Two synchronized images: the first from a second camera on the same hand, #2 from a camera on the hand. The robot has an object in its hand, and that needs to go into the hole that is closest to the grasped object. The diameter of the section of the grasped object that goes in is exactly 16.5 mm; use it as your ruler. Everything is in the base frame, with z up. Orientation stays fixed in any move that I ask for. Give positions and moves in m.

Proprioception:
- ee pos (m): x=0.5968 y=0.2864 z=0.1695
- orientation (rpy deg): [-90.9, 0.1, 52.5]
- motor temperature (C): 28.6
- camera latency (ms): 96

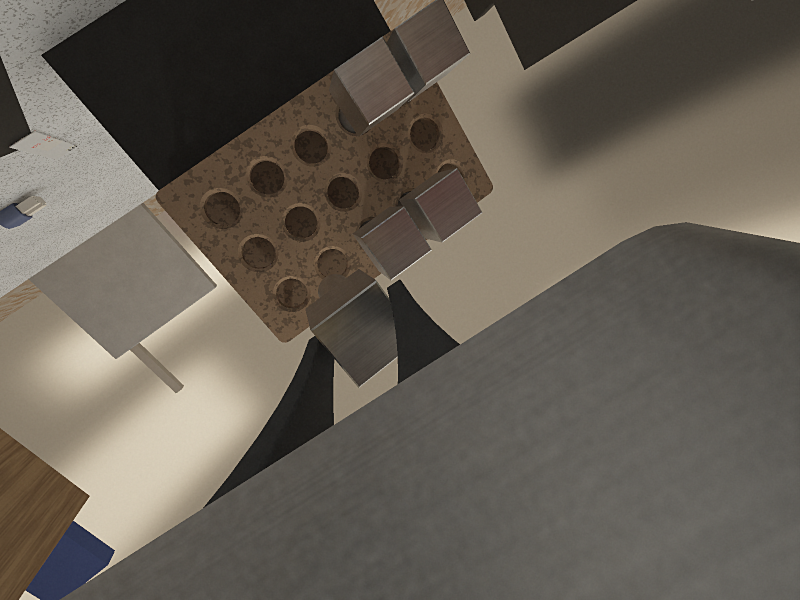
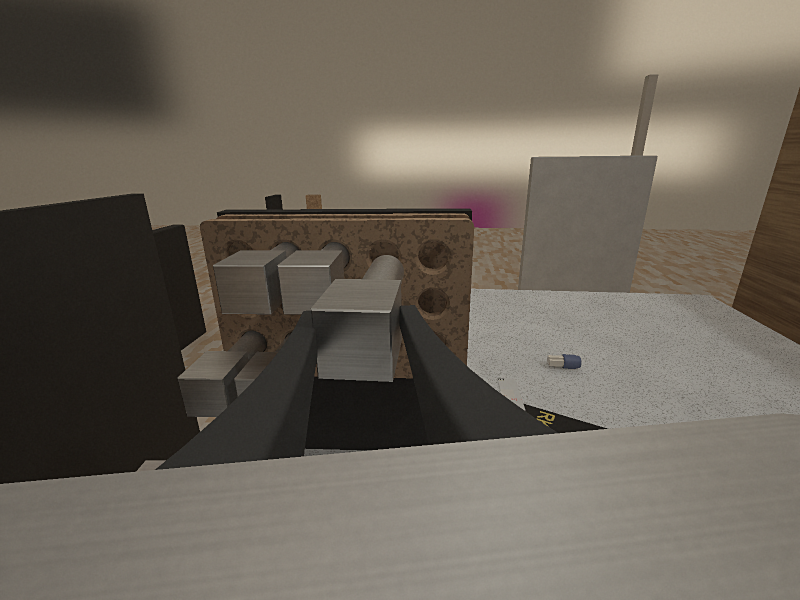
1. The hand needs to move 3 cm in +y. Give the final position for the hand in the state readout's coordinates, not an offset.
x=0.5968 y=0.3164 z=0.1695
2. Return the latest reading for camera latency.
96 ms
